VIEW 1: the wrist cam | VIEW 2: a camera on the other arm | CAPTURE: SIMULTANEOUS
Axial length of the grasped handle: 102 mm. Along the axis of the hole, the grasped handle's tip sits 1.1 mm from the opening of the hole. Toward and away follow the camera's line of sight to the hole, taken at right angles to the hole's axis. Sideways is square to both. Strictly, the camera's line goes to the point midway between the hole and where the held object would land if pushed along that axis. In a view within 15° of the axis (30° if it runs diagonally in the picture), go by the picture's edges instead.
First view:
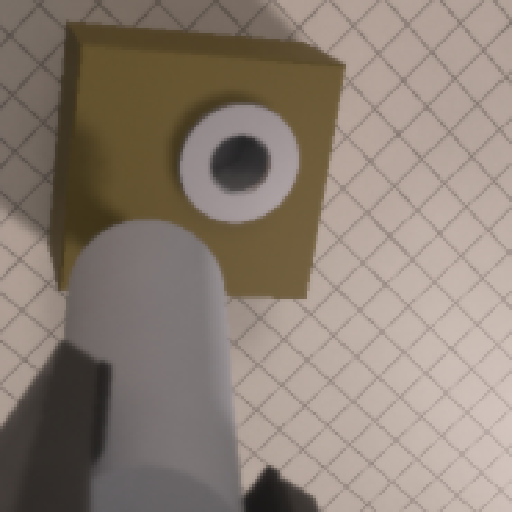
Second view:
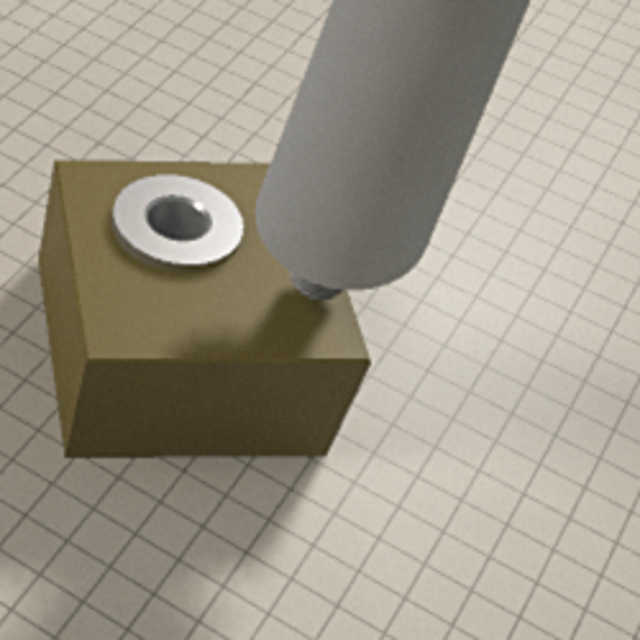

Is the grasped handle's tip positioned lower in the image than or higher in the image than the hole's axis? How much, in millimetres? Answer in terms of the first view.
20.0 mm lower
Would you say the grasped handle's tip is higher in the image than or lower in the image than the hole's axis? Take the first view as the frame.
lower
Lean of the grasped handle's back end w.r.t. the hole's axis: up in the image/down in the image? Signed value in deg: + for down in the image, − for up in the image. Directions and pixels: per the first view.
-7
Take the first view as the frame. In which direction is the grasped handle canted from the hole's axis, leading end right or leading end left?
right
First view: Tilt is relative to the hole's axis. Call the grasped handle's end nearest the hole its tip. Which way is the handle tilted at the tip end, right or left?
Right
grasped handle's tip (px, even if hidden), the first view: (146, 270)
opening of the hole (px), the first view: (240, 164)
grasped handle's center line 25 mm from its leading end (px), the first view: (146, 310)
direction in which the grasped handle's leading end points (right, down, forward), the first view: [0.00, -0.22, 0.98]
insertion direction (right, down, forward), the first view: [-0.17, -0.33, 0.93]
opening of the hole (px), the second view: (178, 218)
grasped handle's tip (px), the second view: (318, 277)
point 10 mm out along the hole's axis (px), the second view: (189, 174)
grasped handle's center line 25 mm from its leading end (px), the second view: (355, 185)
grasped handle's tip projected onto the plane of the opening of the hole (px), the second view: (316, 282)
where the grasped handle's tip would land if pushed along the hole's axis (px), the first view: (145, 268)
